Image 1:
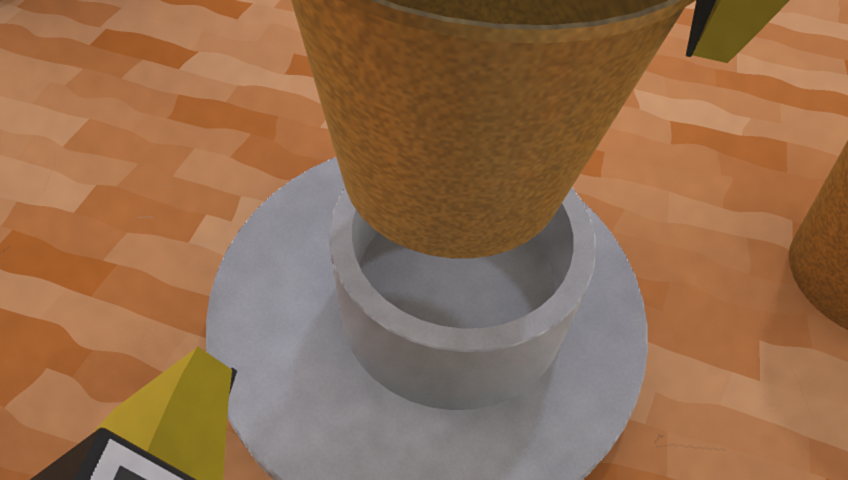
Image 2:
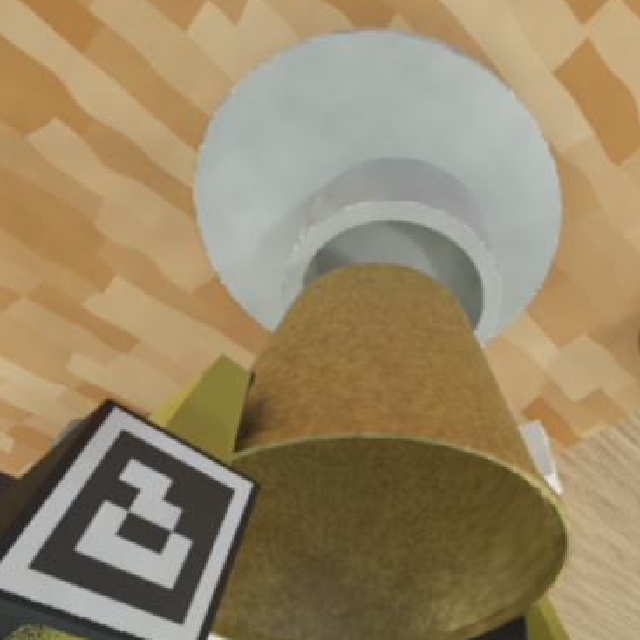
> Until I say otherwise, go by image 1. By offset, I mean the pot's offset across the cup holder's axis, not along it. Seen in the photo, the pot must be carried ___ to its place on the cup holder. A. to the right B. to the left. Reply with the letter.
A
